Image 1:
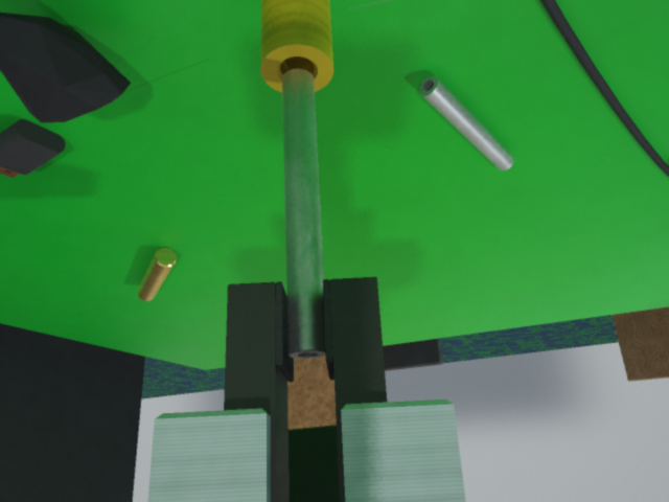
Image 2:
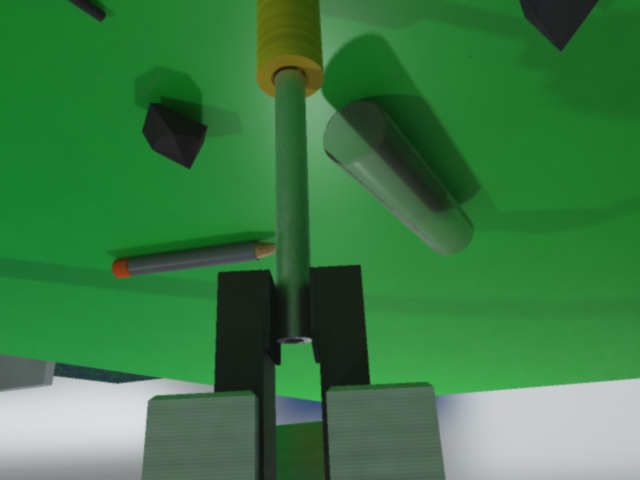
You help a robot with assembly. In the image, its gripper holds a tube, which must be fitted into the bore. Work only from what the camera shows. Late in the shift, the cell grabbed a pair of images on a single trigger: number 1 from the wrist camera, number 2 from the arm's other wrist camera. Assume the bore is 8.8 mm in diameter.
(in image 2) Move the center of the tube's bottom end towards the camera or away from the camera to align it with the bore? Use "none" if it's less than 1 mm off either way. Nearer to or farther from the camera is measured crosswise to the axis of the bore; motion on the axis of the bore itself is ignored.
away
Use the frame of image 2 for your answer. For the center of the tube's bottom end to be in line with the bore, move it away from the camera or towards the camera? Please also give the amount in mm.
away, 1 mm
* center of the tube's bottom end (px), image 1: [297, 79]
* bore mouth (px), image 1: [297, 71]
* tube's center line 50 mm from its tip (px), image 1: [304, 261]
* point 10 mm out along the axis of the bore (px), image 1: [298, 103]
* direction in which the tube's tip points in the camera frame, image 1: [-0.06, -0.92, 0.38]
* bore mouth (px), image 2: [290, 79]
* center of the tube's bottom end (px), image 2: [290, 79]
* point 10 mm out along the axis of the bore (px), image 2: [291, 109]
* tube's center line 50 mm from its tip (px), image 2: [293, 252]
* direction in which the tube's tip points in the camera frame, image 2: [-0.04, -0.92, 0.38]
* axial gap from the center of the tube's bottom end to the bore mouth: 1 mm
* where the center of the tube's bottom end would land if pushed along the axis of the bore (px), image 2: [289, 75]
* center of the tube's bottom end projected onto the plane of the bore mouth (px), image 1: [297, 75]
